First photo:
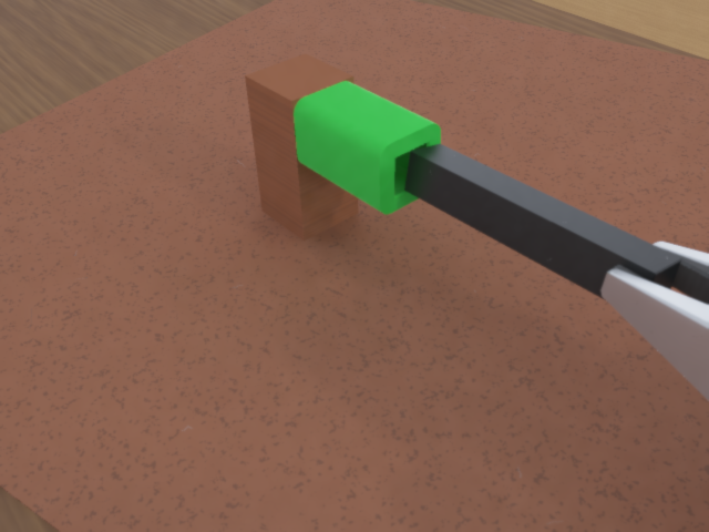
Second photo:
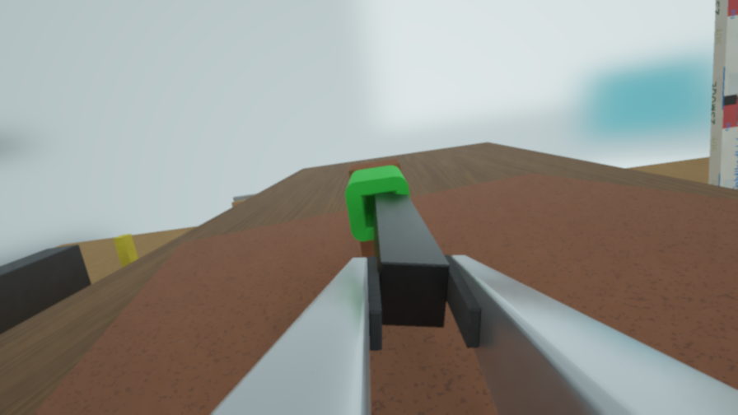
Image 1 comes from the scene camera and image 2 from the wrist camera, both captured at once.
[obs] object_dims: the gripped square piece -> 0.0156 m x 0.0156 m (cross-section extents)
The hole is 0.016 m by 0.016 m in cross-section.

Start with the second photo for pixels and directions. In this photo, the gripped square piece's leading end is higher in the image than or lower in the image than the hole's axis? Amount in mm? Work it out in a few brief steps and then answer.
Tip at [390, 209], hole at [381, 210]
Gap along the axis ≈ 0.3 mm
Pushed straight in, it lands at [390, 209]
Its miss has a component of 1.0 px up in the image
Scale that way ≈ 2.01 px/mm
Offset = 1.0 / 2.01 = 0.5 mm
Final answer: 0.5 mm higher

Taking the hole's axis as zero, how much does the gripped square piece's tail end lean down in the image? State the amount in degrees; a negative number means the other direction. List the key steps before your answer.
Tip at [390, 209]
50 mm back along its center line: [397, 237]
If it were straight, that would be at [397, 240]
The difference has a component of 2.3 px up in the image
At about 2.7 px/mm, that's 2.3 / 2.7 = 0.9 mm
Its tail end leans asin(0.9 / 50) = 1° that way, so its tip points down in the image
Final answer: -1

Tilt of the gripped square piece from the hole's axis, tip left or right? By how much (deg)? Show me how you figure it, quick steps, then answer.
Tip at [390, 209]
50 mm back along its center line: [397, 237]
If it were straight, that would be at [397, 240]
The difference has a component of 0.7 px right
At about 2.81 px/mm, that's 0.7 / 2.81 = 0.2 mm
Its tail end leans asin(0.2 / 50) = 0° that way
Final answer: 0°

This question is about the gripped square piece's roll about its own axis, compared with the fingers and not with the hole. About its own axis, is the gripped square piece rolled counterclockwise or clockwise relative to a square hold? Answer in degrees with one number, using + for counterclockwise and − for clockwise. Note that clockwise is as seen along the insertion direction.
-4

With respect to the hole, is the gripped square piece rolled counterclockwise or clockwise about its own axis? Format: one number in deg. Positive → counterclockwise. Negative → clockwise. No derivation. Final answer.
-11
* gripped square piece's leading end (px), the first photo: [421, 166]
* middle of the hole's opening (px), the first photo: [412, 170]
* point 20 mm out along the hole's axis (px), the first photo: [451, 192]
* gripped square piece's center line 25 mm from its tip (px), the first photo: [472, 192]
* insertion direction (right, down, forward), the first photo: [-0.65, -0.46, 0.60]
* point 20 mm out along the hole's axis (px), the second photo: [382, 220]
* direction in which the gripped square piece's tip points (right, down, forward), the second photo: [-0.01, -0.19, 0.98]
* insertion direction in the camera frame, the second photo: [0.00, -0.21, 0.98]
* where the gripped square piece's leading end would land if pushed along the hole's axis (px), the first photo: [420, 166]
